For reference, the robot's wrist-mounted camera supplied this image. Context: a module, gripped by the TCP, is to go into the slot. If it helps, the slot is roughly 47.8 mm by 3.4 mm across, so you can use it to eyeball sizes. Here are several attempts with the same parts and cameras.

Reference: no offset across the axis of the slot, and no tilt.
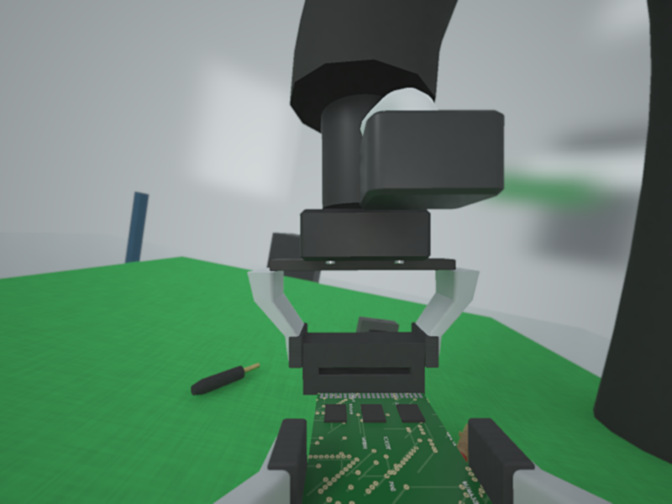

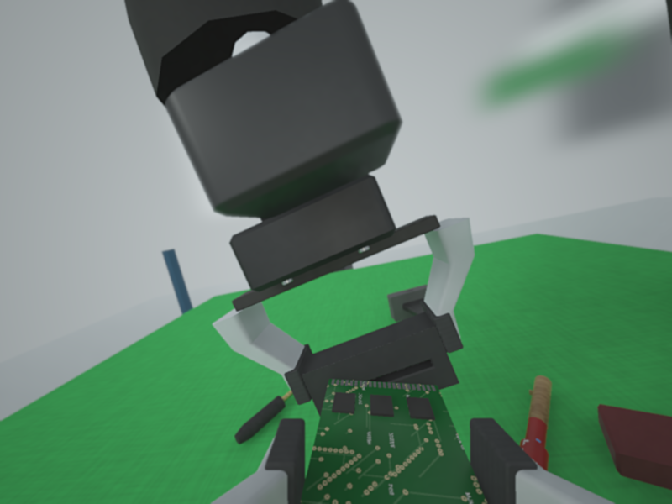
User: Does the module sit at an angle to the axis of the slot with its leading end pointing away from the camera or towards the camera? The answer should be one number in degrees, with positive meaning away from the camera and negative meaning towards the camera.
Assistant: -2

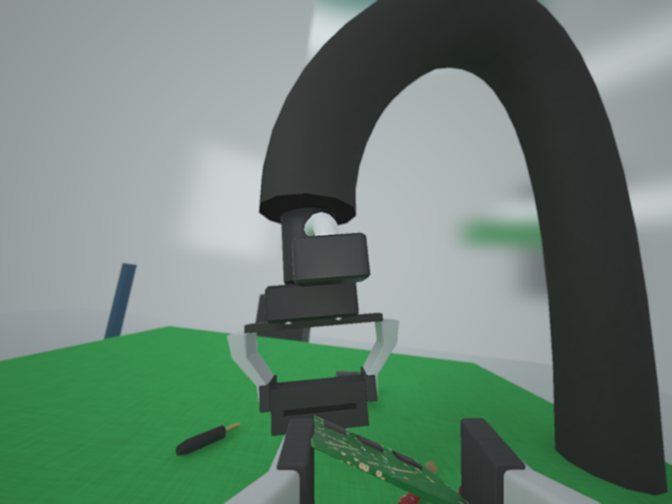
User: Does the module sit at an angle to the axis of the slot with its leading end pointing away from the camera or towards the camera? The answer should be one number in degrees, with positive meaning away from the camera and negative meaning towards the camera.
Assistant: 13

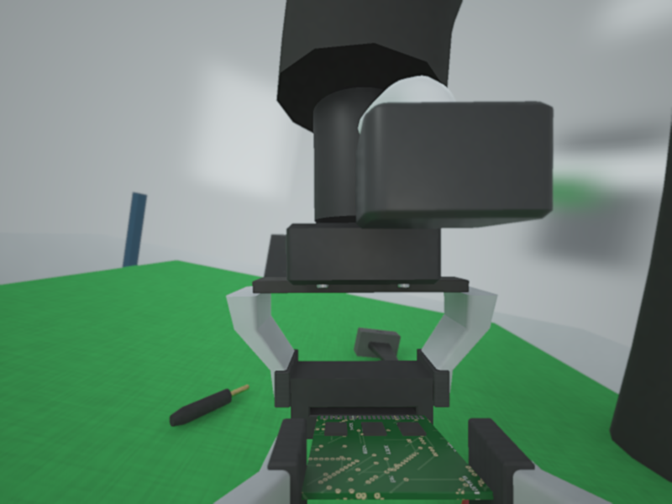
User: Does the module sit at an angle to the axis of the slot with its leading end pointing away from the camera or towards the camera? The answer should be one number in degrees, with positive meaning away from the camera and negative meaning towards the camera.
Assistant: 14

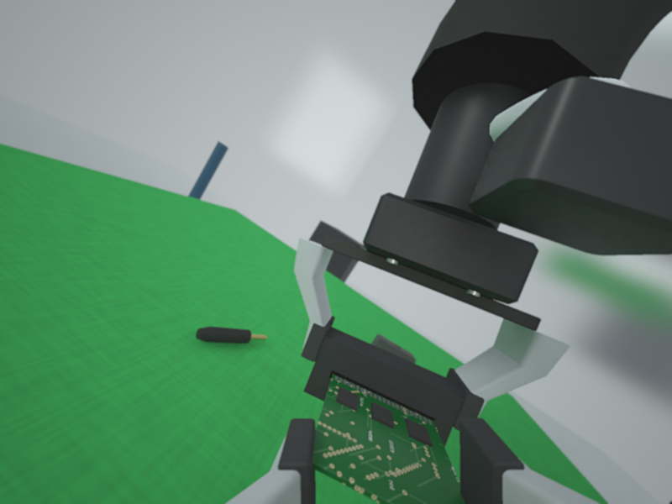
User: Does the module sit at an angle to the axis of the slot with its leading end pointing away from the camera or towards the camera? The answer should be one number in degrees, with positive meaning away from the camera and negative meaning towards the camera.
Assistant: 0

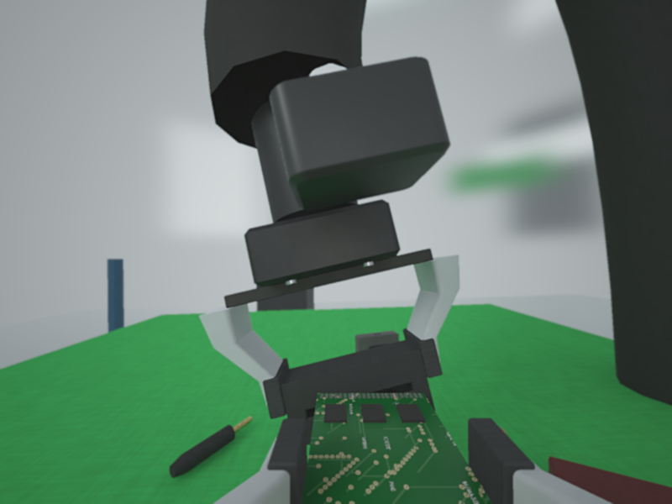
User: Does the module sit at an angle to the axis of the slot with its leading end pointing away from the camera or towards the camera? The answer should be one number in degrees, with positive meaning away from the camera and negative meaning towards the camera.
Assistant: -4

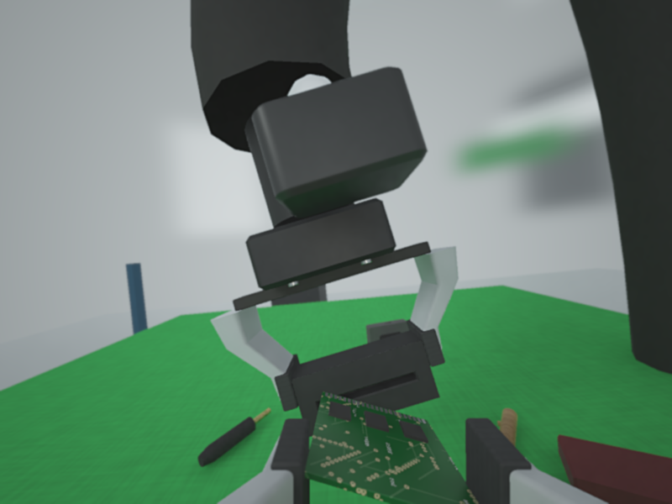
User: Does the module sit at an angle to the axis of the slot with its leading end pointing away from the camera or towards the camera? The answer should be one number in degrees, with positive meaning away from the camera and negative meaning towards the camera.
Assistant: 5

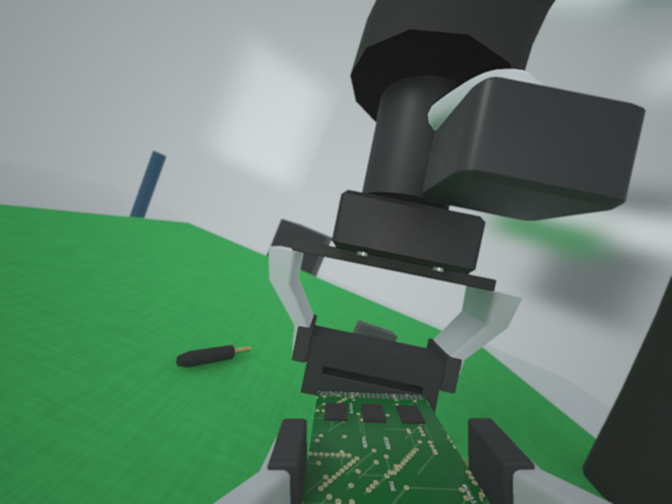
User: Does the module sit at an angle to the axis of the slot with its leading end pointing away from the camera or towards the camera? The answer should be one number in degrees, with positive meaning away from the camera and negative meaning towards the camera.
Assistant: 0
